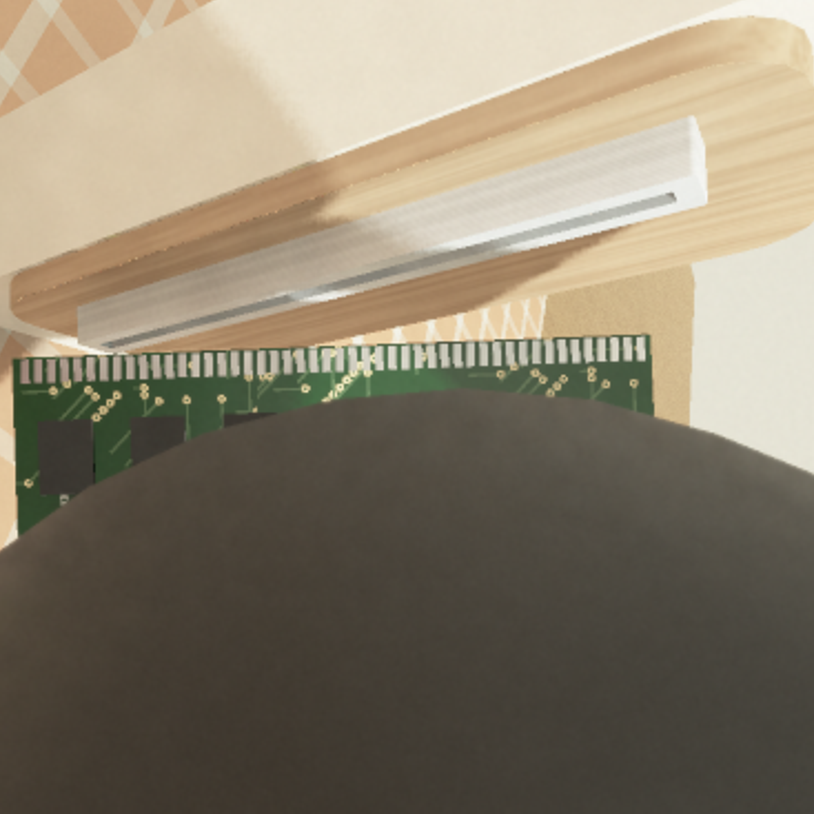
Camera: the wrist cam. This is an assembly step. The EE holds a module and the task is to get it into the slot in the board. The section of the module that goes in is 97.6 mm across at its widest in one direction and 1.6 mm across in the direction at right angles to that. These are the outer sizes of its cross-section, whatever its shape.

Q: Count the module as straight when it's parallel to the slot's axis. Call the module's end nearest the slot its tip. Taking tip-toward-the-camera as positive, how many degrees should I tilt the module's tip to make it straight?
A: -2 degrees
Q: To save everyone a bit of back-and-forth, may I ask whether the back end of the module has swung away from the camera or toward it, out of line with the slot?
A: Away
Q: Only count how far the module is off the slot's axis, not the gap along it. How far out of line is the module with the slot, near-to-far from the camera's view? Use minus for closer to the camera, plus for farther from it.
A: -2.1 mm
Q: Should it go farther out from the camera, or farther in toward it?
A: Farther out from the camera, 2.1 mm.
